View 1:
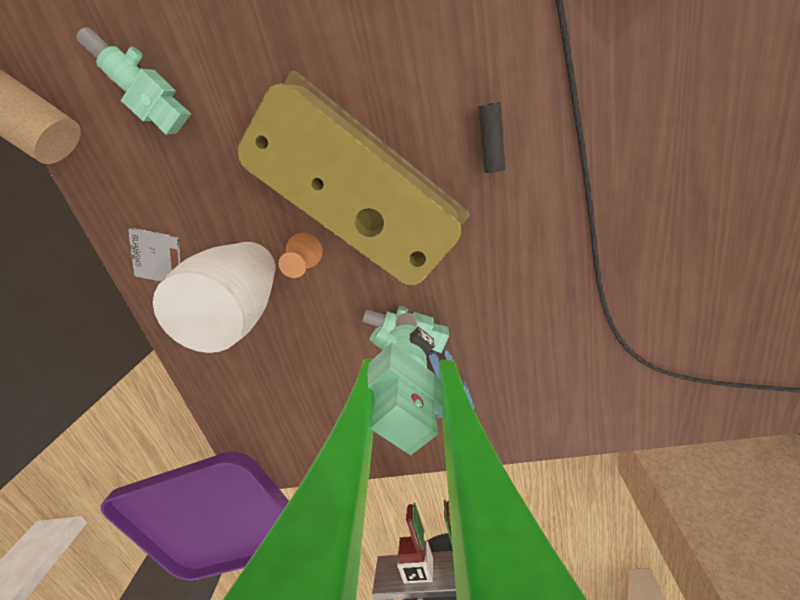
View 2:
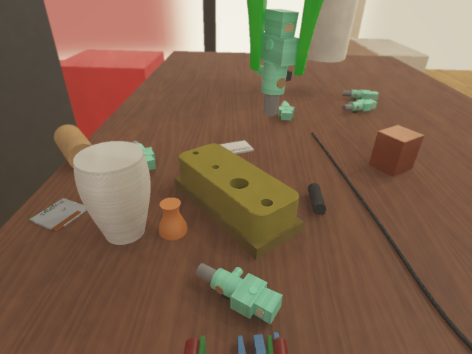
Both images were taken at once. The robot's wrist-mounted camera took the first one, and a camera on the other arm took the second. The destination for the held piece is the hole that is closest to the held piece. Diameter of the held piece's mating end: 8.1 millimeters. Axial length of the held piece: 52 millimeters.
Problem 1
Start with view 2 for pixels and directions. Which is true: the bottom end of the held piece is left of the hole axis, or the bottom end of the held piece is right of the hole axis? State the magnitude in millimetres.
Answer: 3 mm left
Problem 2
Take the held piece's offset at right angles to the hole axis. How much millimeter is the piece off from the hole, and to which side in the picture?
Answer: 3 mm to the left
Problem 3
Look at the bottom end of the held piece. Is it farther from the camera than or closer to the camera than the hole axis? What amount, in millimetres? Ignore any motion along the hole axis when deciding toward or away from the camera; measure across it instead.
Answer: 0 mm
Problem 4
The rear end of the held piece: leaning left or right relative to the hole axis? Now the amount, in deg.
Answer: 2° right
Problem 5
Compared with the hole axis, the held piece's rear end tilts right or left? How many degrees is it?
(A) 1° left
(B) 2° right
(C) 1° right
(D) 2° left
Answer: B
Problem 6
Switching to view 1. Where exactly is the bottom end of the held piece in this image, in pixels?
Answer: [406, 322]
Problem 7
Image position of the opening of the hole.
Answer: [417, 259]
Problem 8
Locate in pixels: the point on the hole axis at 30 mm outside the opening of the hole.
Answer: [416, 283]
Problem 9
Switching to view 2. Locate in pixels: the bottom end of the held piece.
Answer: [270, 113]
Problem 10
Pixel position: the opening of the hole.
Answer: [266, 202]
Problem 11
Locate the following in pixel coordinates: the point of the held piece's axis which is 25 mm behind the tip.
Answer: [275, 68]
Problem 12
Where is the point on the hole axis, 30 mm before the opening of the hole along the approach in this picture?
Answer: [270, 163]
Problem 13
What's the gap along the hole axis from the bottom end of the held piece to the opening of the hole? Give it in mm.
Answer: 63 mm
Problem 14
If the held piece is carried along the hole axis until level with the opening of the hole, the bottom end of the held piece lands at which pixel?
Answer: [262, 202]
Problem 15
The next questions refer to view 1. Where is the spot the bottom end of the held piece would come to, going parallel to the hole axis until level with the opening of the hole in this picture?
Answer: [412, 259]
